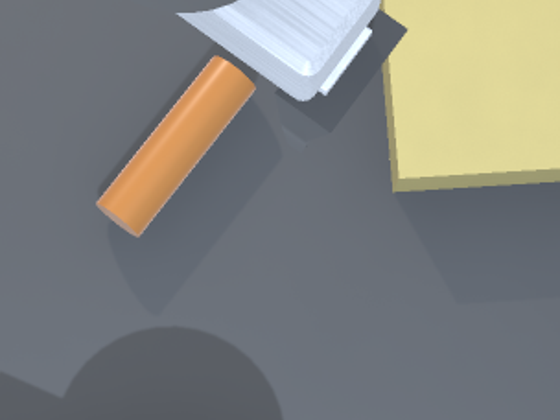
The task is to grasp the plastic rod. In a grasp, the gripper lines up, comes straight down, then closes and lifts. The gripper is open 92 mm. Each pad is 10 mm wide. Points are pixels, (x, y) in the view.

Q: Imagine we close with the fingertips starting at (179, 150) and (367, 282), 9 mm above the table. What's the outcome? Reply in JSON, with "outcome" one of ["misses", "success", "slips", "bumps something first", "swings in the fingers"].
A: {"outcome": "bumps something first"}
